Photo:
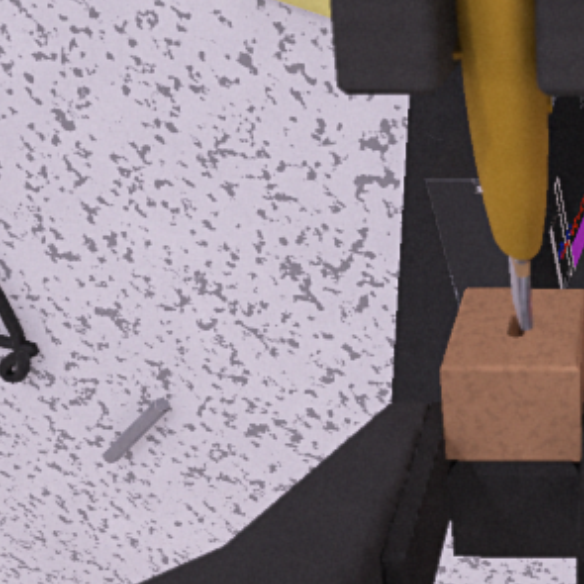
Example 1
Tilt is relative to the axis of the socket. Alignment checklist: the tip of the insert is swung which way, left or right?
right

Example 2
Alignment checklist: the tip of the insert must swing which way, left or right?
left

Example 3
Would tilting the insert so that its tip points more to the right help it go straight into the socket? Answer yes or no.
no

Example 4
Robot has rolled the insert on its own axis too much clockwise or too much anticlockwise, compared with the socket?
anticlockwise

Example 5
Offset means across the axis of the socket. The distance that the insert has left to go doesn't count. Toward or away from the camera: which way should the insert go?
Away from the camera

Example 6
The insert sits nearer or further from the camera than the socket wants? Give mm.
Nearer, 13.9 mm.

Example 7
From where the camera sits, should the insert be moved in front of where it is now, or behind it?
behind

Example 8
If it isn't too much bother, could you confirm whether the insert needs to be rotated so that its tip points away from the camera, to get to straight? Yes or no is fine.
No

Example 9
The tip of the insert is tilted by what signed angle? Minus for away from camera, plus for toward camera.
-16°

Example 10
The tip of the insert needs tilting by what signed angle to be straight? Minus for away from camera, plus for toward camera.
+16°
